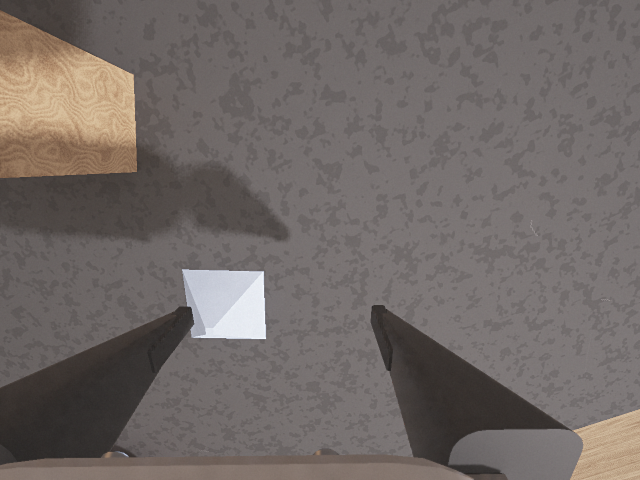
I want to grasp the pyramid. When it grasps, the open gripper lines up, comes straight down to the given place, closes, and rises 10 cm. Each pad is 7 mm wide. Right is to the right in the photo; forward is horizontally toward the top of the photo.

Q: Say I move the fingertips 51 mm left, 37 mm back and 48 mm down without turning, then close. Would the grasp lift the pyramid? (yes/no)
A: no
